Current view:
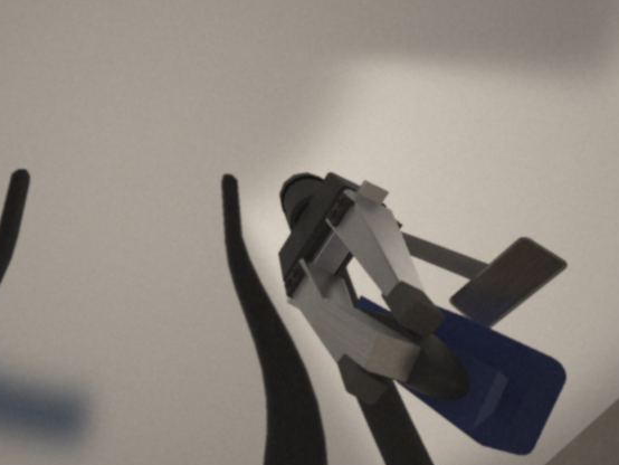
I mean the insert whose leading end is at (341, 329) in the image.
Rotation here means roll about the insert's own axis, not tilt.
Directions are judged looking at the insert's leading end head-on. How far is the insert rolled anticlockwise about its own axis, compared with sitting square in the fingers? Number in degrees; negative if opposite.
15
